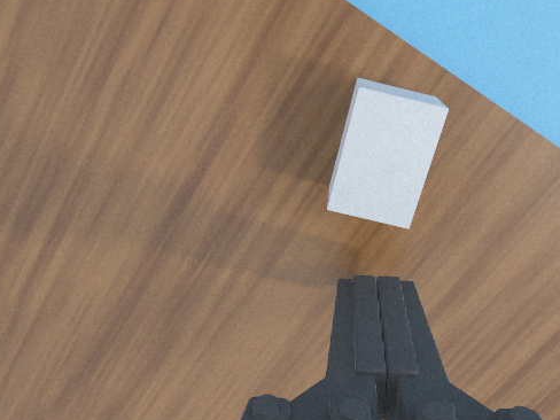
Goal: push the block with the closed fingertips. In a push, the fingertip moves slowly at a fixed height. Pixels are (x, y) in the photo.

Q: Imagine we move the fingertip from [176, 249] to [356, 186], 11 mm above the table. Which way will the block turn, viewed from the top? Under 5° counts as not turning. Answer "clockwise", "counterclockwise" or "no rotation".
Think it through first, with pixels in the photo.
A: In the photo, it goes mostly right.
The center of mass is at [382, 151]. Projected to the push's height, it's at [383, 155].
The push's line passes below the center of mass.
Pushing right, below the center of mass, turns it counterclockwise.
Answer: counterclockwise
